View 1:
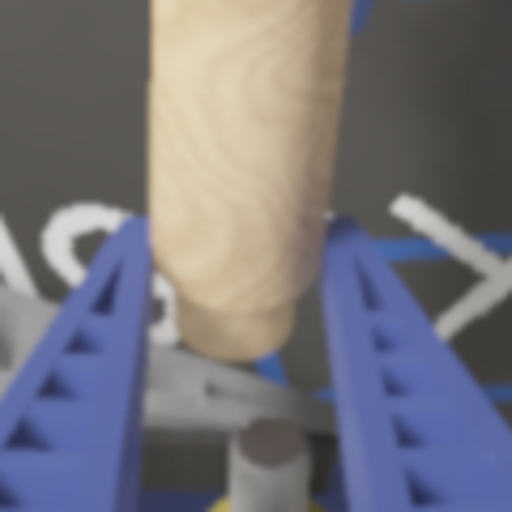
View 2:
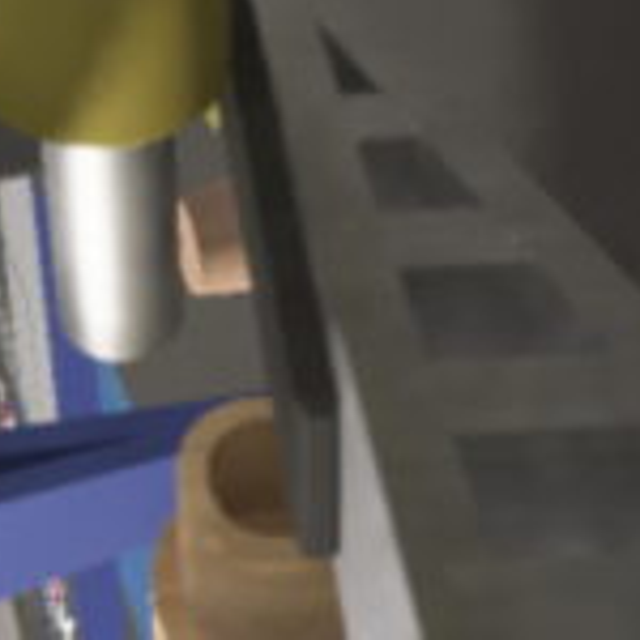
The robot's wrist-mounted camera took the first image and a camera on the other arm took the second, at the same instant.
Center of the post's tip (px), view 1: (269, 442)
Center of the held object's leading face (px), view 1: (232, 317)
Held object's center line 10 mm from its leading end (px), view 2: (274, 582)
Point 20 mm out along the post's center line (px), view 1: (270, 315)
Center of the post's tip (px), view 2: (122, 317)
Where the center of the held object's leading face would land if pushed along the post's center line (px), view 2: (266, 353)
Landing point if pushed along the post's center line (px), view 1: (233, 378)

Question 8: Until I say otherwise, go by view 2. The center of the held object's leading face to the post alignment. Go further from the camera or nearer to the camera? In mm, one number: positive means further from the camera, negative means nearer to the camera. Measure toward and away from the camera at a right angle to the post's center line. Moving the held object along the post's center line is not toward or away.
+2.9

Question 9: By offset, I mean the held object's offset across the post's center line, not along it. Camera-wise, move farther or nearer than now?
Farther

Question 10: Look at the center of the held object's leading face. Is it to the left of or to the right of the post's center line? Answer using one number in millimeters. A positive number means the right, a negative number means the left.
+8.8
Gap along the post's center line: 9.9 mm
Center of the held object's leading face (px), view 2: (271, 475)
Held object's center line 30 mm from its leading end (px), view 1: (246, 89)

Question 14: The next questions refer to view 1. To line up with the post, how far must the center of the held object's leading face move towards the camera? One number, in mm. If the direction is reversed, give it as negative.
+8.6

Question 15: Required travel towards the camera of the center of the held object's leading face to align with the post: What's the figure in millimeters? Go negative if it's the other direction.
+8.6
